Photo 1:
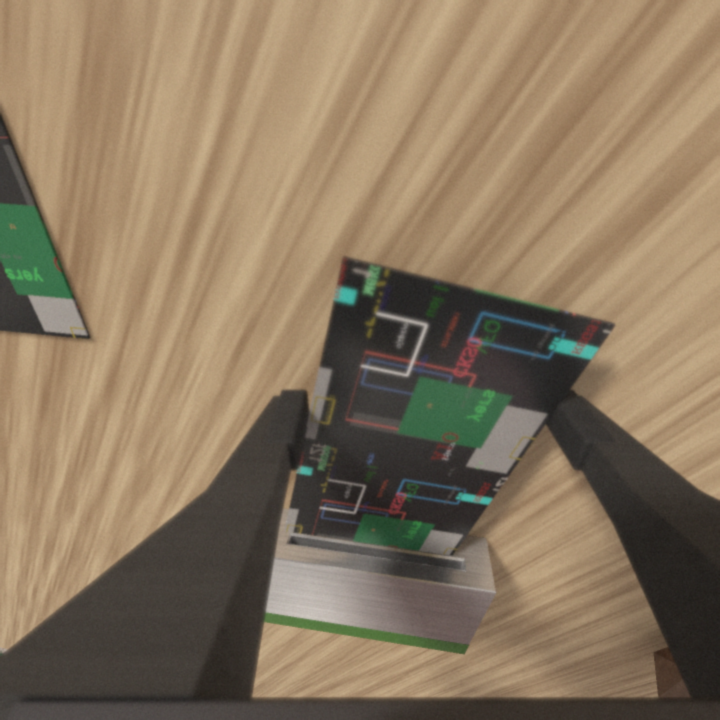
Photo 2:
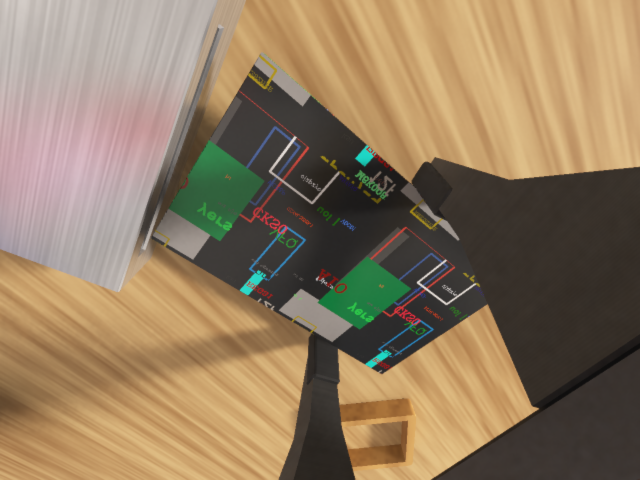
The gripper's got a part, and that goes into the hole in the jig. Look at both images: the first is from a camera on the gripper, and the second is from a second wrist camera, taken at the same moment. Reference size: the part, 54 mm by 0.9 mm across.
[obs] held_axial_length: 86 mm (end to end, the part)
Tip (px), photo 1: [370, 542]
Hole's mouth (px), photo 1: [375, 551]
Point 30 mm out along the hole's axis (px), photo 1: [385, 489]
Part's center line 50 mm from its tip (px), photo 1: [422, 429]
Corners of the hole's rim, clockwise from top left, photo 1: [290, 534], [463, 560], [464, 569], [288, 542]
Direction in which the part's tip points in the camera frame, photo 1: [-0.24, 0.80, 0.55]
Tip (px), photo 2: [197, 159]
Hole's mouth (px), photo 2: [175, 157]
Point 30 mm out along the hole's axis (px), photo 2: [292, 215]
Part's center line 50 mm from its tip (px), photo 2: [358, 273]
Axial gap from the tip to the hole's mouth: 5 mm
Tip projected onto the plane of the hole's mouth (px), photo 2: [177, 149]
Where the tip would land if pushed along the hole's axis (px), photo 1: [369, 551]
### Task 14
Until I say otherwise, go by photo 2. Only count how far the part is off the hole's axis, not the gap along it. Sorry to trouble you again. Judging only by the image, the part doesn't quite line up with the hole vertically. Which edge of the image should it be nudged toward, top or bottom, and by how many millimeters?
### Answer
Bottom, 2 mm
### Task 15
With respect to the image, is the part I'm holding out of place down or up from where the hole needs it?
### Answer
up
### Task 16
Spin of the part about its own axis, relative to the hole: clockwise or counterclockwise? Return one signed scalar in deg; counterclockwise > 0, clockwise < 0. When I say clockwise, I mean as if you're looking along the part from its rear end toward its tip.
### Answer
6
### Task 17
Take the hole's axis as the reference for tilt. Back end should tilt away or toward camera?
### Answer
toward
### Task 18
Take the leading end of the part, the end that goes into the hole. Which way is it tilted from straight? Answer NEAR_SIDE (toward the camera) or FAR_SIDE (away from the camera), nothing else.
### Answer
NEAR_SIDE
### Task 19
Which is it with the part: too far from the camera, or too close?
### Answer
Too close to the camera, 1 mm.
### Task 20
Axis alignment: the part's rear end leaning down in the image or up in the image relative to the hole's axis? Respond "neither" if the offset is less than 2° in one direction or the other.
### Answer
Down
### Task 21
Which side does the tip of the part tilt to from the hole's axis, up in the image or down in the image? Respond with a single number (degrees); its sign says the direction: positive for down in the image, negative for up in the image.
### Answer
-9
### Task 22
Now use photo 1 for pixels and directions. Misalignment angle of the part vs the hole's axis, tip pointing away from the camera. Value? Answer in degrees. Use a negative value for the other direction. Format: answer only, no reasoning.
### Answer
0
